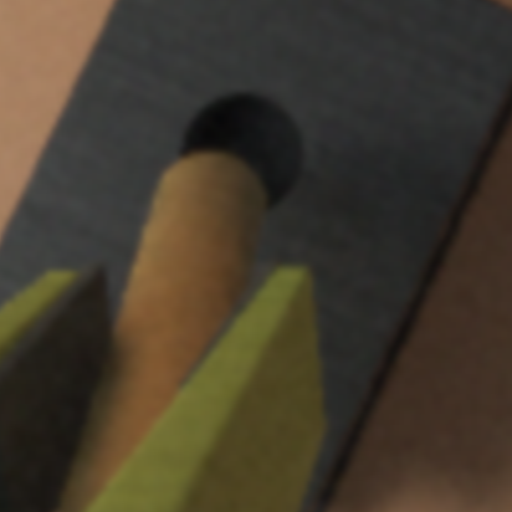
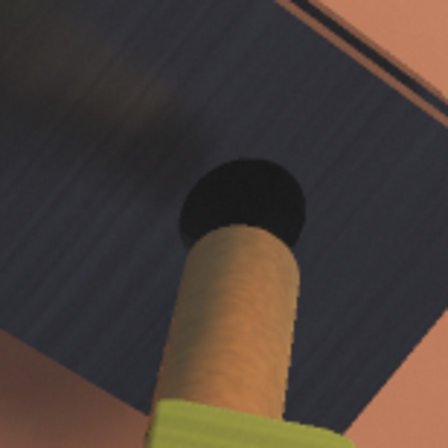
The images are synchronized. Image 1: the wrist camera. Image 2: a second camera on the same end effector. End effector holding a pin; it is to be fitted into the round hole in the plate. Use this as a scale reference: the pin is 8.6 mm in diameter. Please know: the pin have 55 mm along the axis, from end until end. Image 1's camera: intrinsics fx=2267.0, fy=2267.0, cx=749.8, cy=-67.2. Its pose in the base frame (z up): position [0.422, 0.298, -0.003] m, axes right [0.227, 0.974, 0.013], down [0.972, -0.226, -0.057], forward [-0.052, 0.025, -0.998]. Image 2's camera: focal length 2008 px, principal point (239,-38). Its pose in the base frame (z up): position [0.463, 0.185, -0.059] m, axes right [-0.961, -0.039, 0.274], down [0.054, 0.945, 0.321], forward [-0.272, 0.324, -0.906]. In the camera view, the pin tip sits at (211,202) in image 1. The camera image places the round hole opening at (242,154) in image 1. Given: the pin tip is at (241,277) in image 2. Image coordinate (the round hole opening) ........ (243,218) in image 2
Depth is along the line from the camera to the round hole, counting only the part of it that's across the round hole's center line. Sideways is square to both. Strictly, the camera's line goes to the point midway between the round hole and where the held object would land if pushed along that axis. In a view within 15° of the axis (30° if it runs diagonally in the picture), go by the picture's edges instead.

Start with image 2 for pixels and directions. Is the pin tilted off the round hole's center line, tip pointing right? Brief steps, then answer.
Tip at (241,277)
10 mm back along its center line: (228,348)
If it were straight, that would be at (280,343)
The difference has a component of 47.1 px left
At about 14.37 px/mm, that's 47.1 / 14.37 = 3.3 mm
Its tail end leans asin(3.3 / 10) = 19° that way, so its tip points right
So: yes
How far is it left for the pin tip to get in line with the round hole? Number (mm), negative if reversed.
-2.4
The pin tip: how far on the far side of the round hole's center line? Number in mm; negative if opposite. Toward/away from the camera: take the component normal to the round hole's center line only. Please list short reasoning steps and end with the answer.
Image 2: tip at (241,277), round hole at (243,218)
Image 1: tip at (211,202), round hole at (242,154)
Let g be the gap along the axis, d the offset away from image 2's camera, and s the offset to the right in image 2
s ≈ -2.4 mm
In image 2 it looks 3.6 mm out along the axis: 0.51 g + 0.86 d + 0.01 s = 3.6
In image 1 it looks 3.1 mm out along the axis: 0.21 g - 0.83 d + 0.52 s = 3.1
Solving: g = 11.2 mm, d = -2.4 mm
So: -2.4
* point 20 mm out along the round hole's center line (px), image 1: (187,164)
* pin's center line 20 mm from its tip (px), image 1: (183,313)
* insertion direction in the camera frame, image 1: [-0.01, 0.06, 1.00]
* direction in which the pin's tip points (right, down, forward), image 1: [-0.13, -0.29, 0.95]
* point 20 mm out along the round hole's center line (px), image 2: (320,341)
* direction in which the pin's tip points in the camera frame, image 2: [0.09, -0.35, 0.93]
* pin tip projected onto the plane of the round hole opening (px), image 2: (203,212)
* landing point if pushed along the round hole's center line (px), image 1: (240,194)
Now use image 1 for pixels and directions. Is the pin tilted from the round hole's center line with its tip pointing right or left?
left
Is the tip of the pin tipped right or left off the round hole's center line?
left
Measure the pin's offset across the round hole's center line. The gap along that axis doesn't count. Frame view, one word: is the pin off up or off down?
down
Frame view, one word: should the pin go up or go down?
up
